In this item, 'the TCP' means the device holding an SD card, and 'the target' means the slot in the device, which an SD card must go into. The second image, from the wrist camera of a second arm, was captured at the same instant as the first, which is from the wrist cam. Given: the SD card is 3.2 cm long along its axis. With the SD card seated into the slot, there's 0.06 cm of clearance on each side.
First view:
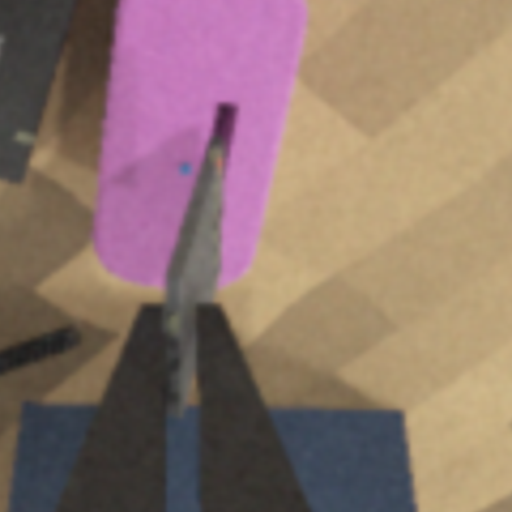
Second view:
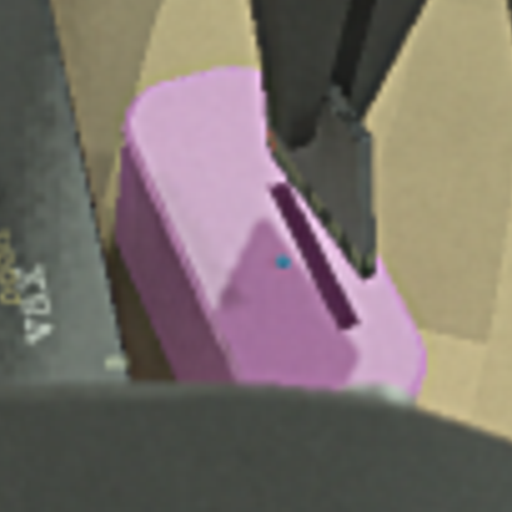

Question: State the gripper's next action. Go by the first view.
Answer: Tilt the SD card's back end 10 deg to the right, pivoting on its leading end. Twist it 8 deg clockwise, as seen from its back end. Then slide it straight in.
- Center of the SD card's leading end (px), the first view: (216, 205)
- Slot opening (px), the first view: (215, 171)
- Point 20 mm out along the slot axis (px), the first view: (216, 255)
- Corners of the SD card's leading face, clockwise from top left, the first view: (209, 135), (224, 137), (222, 270), (208, 268)
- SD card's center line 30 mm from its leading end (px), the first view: (176, 341)
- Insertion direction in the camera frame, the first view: [0.02, -0.76, 0.64]
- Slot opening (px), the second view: (312, 254)
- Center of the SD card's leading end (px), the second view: (320, 213)
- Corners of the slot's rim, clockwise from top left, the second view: (266, 186), (287, 180), (361, 325), (339, 331)
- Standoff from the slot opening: 9 mm
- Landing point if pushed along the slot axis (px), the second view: (311, 252)
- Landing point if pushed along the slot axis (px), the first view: (215, 169)

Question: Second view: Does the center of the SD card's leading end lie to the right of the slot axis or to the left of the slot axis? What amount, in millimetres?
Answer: 0 mm
